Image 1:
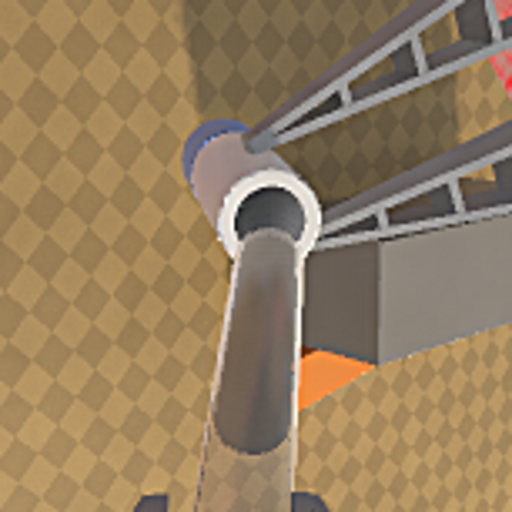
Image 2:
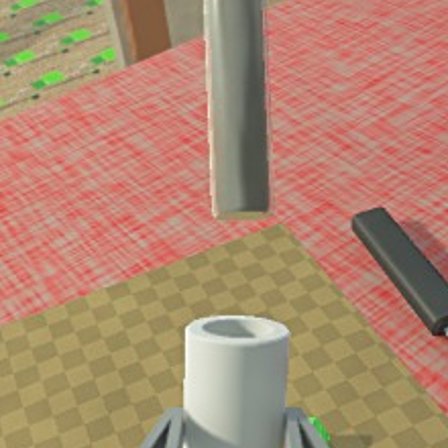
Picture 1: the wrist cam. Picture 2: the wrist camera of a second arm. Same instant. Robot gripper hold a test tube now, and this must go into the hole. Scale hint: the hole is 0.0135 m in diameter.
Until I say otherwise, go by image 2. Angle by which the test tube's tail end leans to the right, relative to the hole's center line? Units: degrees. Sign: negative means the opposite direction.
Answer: -4

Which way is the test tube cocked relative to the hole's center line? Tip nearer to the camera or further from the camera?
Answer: nearer

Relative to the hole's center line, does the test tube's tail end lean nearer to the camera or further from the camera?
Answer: further

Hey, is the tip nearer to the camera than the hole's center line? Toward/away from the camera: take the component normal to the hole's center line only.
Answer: no

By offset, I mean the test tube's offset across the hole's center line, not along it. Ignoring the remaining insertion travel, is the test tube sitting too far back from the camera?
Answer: Yes.
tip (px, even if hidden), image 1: (269, 257)
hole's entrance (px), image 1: (270, 222)
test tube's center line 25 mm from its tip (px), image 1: (261, 328)
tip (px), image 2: (243, 216)
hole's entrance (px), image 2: (237, 328)
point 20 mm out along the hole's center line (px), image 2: (241, 220)
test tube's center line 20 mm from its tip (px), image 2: (239, 108)
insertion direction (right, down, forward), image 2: [-0.04, 0.97, 0.25]
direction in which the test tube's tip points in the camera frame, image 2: [0.04, 1.00, -0.01]
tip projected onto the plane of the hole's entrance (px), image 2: (239, 322)
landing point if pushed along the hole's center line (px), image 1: (249, 228)

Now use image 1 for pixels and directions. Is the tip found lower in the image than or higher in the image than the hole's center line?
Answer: lower
